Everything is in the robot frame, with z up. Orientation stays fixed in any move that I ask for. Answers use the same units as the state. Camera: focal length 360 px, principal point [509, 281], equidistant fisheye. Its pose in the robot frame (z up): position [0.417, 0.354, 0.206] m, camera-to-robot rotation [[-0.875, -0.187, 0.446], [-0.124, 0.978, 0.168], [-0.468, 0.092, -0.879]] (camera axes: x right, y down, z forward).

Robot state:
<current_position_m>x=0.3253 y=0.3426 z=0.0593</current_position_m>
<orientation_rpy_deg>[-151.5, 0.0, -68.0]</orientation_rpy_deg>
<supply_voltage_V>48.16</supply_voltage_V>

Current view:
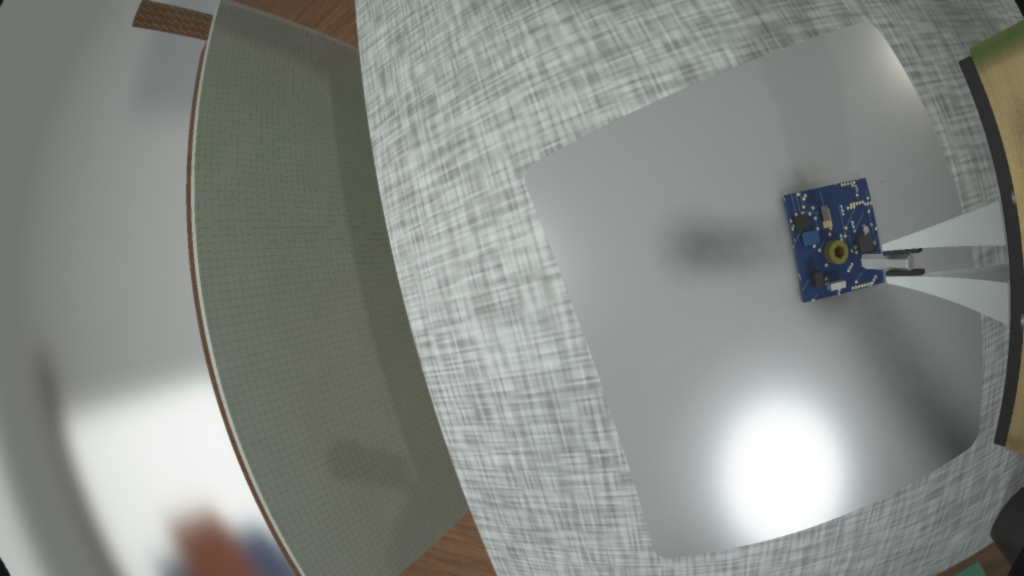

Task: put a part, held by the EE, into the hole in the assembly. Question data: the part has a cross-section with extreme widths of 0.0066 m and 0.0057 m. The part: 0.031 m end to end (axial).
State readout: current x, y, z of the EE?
x=0.3253 y=0.3426 z=0.0593
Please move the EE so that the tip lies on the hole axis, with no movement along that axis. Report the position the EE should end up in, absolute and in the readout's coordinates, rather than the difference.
x=0.3277 y=0.3394 z=0.0593
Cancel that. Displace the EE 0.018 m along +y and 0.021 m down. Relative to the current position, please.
x=0.0000 y=0.0180 z=-0.0210
